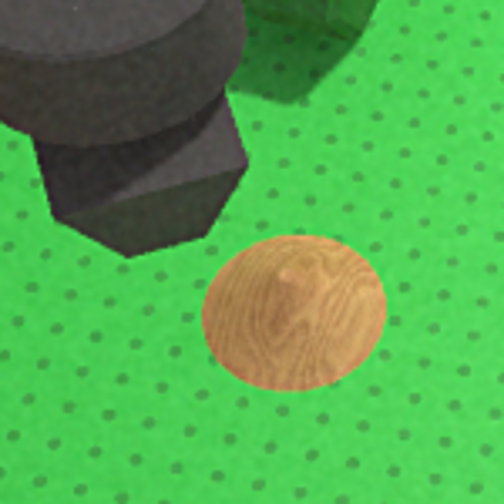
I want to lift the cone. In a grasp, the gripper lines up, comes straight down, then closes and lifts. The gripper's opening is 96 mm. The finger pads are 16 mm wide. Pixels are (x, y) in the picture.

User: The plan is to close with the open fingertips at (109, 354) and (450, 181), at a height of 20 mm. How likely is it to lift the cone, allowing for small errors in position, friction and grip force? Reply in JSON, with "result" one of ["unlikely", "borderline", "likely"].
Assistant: {"result": "unlikely"}
